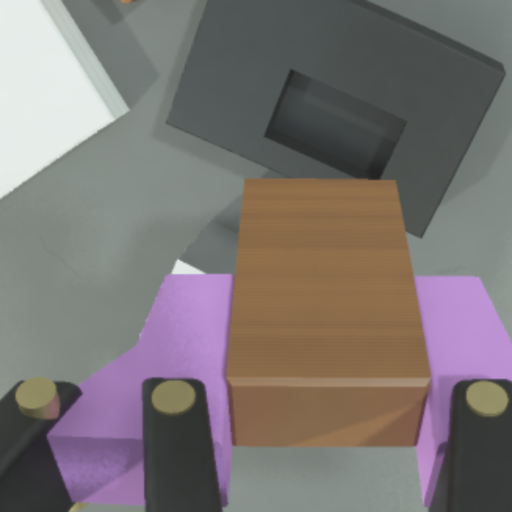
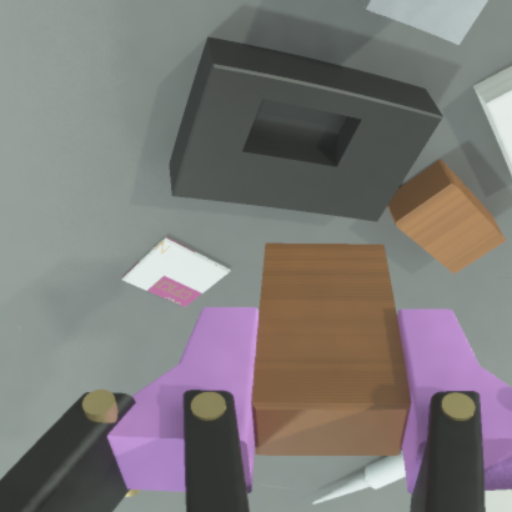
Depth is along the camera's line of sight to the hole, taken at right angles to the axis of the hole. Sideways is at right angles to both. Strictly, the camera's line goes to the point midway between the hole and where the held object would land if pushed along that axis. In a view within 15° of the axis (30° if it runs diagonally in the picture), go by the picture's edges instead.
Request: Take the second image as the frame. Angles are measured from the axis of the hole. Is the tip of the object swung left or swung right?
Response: It's swung right.
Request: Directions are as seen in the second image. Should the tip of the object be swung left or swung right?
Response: It should be swung left.
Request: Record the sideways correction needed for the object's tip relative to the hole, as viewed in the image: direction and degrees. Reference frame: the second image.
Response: Left, 8°
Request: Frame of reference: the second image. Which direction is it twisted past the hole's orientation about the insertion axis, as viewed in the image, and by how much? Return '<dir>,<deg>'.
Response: counterclockwise,20
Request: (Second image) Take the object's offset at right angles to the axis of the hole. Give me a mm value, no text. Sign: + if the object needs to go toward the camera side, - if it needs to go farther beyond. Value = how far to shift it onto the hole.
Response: -2.6
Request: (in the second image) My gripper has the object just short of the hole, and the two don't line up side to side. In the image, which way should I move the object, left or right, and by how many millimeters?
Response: Right, 4.5 mm
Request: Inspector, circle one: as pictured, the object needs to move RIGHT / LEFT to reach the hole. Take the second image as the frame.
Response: Right
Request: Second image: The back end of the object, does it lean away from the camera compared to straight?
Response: No
